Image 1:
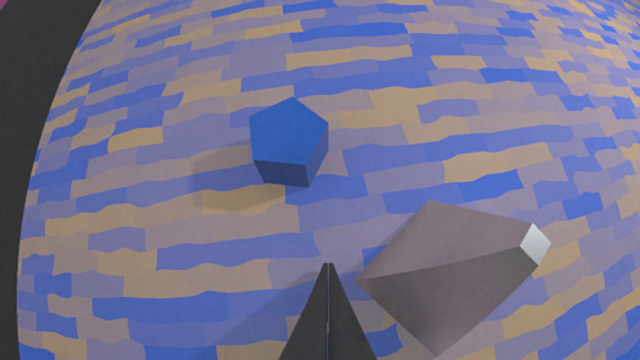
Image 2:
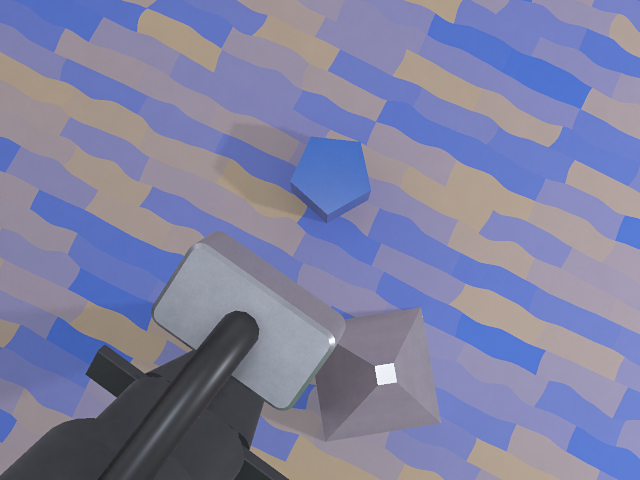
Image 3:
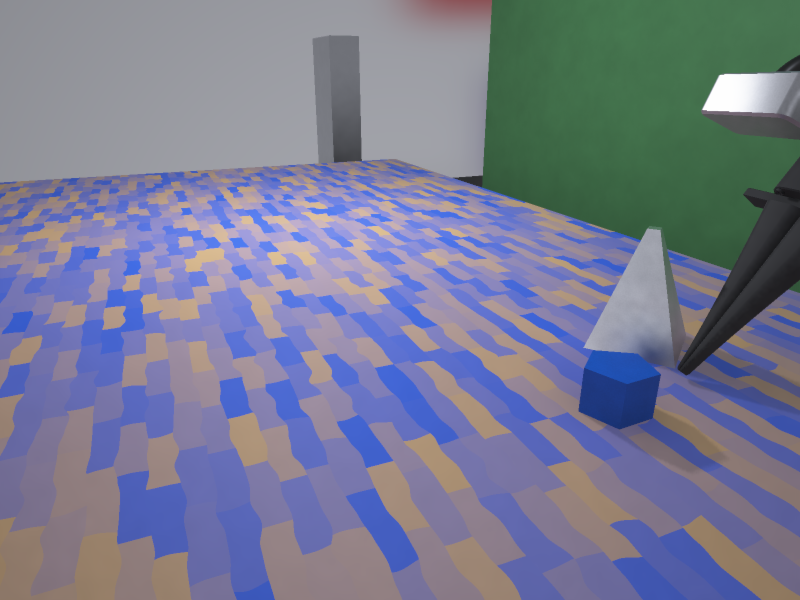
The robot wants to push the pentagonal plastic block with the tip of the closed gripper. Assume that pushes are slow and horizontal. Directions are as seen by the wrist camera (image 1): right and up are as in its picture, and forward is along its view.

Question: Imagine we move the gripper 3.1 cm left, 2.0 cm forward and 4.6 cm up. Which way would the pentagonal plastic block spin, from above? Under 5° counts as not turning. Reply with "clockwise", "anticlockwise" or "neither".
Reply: clockwise

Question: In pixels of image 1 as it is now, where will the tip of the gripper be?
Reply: [269, 170]

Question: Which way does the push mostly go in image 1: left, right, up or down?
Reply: up

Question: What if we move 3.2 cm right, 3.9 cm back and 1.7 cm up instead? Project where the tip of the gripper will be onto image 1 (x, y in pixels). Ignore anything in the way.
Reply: [421, 249]
